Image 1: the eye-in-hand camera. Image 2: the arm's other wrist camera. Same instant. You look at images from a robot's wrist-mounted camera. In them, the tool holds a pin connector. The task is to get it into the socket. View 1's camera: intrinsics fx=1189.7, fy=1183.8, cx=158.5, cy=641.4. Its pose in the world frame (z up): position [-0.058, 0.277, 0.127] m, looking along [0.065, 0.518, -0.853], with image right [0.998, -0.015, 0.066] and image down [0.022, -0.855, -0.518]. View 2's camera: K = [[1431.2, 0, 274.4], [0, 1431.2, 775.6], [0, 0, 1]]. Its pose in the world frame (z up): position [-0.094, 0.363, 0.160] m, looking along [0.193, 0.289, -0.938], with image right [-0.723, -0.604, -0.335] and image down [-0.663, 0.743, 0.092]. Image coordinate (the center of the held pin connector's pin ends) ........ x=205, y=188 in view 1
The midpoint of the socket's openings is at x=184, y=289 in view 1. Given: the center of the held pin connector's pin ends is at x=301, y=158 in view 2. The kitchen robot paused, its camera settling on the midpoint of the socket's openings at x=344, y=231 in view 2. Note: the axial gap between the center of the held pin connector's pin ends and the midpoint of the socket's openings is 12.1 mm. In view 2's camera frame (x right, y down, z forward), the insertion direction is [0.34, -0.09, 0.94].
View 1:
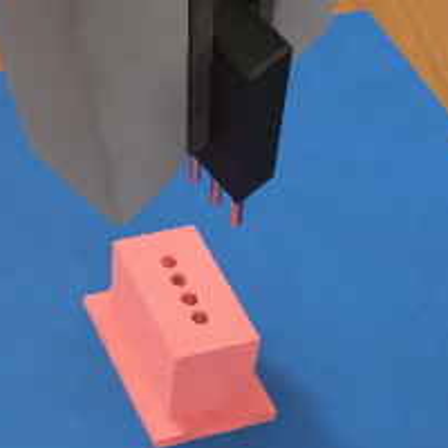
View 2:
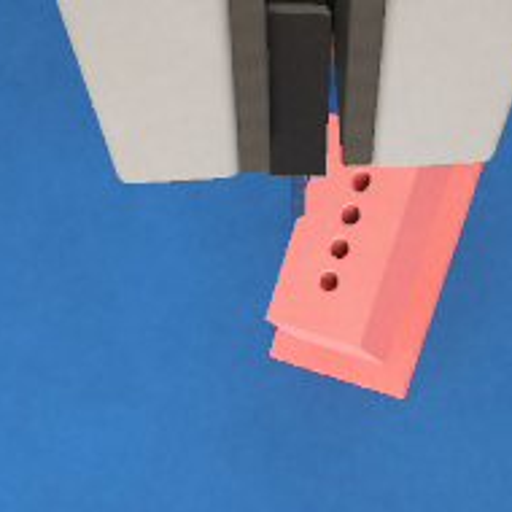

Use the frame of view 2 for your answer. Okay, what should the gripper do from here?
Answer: Swing the pin connector's rear end 18 degrees left and 14 degrees toward the bottom of the picture, pivoting on its tip. Turn it 19 degrees clockwise, as seen from its rear end. Move the pin connector 0.6 mm left and 1.6 mm toward the bottom of the picture. Then slide it straight in.
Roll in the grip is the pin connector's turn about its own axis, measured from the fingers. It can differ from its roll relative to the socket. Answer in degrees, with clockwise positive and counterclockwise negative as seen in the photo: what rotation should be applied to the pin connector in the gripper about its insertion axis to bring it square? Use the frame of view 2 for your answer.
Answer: -6°
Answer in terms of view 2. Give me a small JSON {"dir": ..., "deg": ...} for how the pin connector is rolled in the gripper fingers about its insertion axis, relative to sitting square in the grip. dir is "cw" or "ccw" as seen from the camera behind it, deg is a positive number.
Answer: {"dir": "cw", "deg": 6}
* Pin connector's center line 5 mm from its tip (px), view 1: x=206, y=154
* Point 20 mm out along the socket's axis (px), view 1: x=207, y=87
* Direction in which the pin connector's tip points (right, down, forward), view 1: [0.02, 0.15, 0.99]
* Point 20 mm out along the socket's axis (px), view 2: x=252, y=147
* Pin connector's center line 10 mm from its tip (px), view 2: x=301, y=64
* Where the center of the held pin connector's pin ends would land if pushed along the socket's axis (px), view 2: x=351, y=208
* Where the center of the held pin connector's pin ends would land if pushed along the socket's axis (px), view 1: x=191, y=301
